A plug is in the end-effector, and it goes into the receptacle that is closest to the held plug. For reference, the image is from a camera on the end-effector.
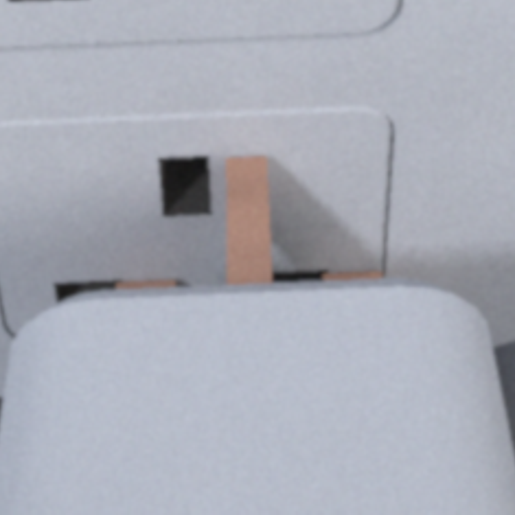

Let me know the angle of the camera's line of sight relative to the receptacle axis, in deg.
54°
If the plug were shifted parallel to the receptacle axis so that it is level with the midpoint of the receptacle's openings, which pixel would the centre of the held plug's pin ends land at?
[248, 225]
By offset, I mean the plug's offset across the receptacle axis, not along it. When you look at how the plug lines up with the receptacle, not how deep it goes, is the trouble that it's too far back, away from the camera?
No
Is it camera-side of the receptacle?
Yes.
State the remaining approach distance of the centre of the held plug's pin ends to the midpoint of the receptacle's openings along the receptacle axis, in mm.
0.2 mm
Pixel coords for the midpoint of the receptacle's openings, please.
[188, 234]
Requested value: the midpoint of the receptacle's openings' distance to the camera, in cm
13.6 cm
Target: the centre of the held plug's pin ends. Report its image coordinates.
[248, 227]
